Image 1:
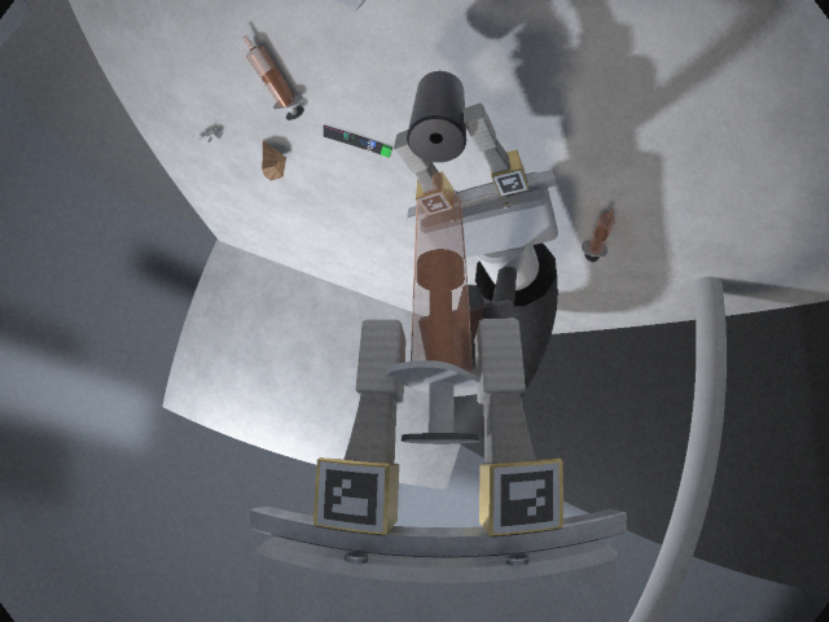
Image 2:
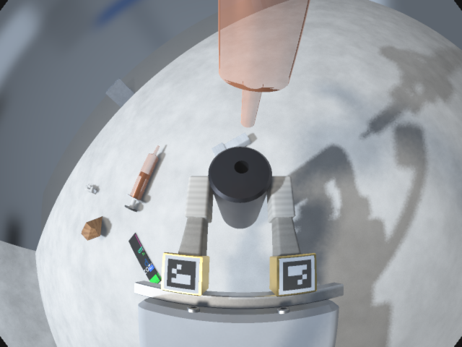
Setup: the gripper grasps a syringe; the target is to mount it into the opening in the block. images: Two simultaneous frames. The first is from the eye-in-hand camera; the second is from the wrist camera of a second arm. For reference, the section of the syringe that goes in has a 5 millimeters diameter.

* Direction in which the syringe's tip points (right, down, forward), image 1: [0.03, -0.89, 0.46]
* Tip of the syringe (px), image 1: (437, 176)
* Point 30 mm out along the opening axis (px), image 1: (432, 179)
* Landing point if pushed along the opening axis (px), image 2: (245, 169)
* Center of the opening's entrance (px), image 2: (241, 166)

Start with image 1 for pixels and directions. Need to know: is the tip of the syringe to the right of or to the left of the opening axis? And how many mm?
Right, 2 mm
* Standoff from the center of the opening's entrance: 27 mm
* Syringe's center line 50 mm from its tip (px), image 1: (440, 281)

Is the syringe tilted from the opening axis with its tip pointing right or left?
Left

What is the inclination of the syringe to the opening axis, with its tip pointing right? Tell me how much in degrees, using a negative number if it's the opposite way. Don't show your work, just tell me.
-4
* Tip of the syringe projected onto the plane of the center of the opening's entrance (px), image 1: (440, 139)
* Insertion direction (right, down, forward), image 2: [0.05, 0.48, 0.88]
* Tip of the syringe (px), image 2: (247, 122)
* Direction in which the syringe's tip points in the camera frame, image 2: [-0.03, 0.48, 0.88]

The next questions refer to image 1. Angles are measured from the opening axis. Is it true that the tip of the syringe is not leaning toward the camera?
Yes
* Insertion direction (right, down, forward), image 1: [0.09, -0.90, 0.42]
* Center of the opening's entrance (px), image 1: (436, 138)

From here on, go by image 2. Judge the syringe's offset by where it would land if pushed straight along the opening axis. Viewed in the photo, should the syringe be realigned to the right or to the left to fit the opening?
Left

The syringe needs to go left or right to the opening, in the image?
Left

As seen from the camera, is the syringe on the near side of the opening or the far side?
near

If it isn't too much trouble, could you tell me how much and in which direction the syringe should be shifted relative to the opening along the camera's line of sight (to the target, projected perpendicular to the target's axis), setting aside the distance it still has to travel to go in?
1 mm away from the camera
